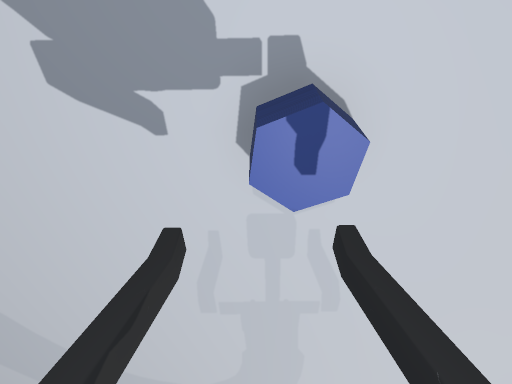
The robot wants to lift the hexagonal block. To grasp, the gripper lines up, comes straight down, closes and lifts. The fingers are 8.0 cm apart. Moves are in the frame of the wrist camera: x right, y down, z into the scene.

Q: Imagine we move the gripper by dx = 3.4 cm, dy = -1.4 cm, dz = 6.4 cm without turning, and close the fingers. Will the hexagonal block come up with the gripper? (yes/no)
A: no

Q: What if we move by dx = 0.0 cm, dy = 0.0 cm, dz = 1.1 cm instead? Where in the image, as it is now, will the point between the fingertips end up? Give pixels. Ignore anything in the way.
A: (258, 235)

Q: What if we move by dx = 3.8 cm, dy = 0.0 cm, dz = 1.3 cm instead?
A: (324, 234)
